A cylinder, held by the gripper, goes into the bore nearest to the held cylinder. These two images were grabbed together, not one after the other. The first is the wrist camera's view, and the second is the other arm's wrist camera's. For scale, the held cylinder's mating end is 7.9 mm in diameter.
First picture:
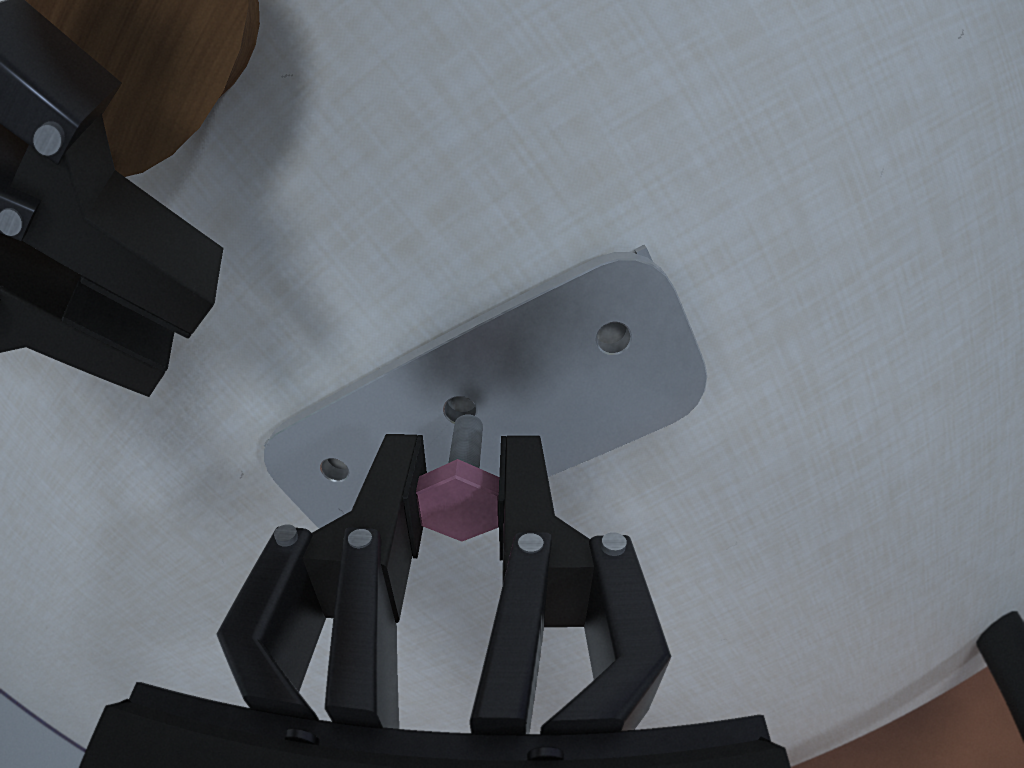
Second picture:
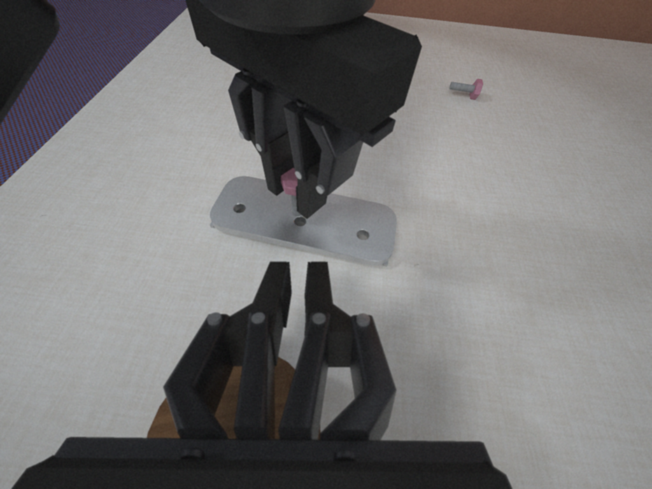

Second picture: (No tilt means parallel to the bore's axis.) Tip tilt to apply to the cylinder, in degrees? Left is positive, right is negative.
-2°
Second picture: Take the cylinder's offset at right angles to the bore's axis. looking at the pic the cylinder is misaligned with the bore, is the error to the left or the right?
to the left
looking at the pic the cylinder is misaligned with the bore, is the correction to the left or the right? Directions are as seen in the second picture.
to the right
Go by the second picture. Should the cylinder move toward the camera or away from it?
toward
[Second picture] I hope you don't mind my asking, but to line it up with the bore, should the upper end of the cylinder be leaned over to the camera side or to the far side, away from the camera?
Camera side
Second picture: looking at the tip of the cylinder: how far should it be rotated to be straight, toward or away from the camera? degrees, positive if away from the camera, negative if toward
+2°
